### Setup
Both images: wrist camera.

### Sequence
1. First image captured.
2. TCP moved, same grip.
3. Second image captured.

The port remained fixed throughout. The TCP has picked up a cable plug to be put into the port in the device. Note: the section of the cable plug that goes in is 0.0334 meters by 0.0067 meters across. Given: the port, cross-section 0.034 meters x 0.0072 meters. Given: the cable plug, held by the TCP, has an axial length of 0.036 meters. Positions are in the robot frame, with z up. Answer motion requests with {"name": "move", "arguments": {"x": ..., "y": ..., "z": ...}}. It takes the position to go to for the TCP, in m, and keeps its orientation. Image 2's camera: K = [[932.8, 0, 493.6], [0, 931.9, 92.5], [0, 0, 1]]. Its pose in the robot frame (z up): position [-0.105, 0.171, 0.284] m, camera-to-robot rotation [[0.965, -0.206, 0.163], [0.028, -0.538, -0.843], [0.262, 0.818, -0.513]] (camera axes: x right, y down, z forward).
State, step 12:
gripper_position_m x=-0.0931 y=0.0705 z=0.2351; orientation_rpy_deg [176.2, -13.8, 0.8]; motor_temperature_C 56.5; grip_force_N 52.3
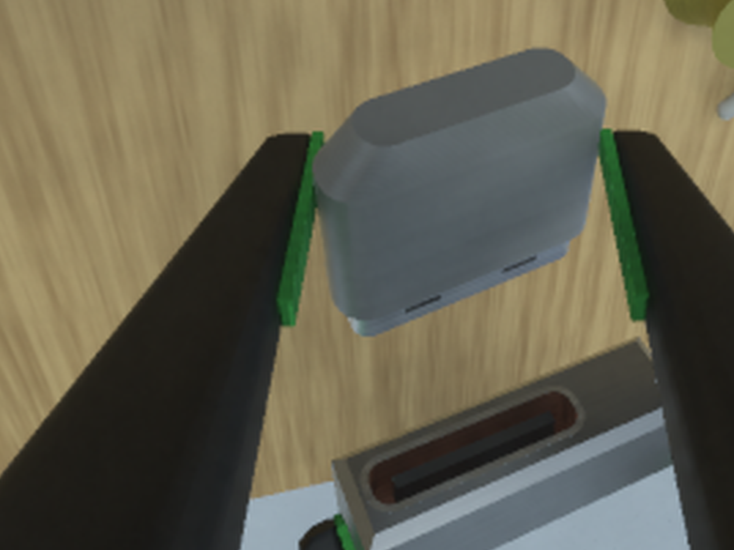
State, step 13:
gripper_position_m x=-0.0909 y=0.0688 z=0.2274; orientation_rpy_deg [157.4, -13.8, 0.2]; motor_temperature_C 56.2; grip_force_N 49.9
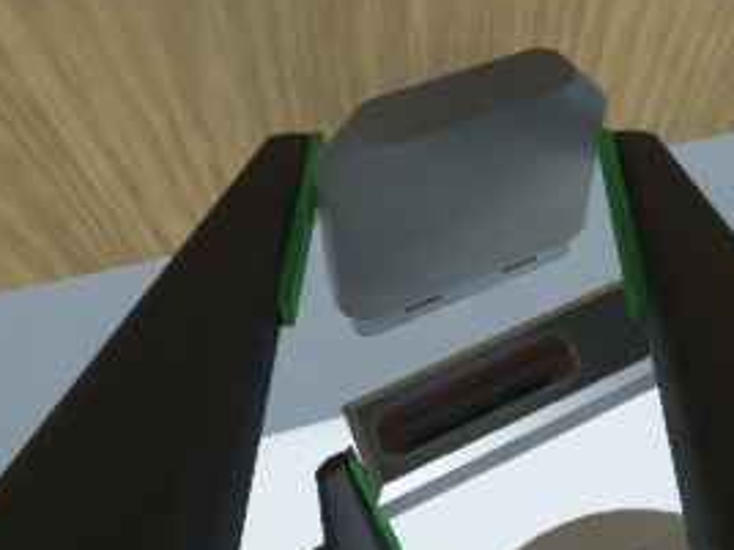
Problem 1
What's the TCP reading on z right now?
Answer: 0.2274

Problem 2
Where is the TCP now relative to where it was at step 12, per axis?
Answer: x=0.0022 y=-0.0017 z=-0.0077
